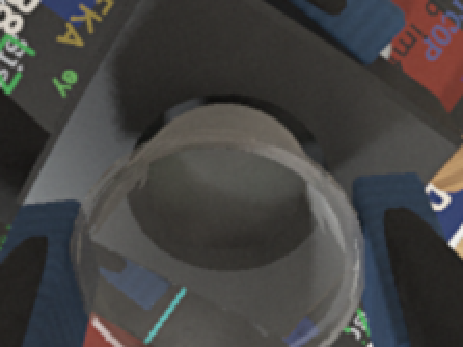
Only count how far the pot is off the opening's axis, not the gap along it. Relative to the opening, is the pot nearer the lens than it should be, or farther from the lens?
Nearer
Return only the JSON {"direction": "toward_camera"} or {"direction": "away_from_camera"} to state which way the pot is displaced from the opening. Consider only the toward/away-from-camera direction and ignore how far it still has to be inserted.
{"direction": "toward_camera"}
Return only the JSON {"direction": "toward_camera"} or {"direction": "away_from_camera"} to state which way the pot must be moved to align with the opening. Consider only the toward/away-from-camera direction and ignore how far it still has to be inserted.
{"direction": "away_from_camera"}
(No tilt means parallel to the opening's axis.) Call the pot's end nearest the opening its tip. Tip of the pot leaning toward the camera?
No
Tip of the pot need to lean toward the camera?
Yes
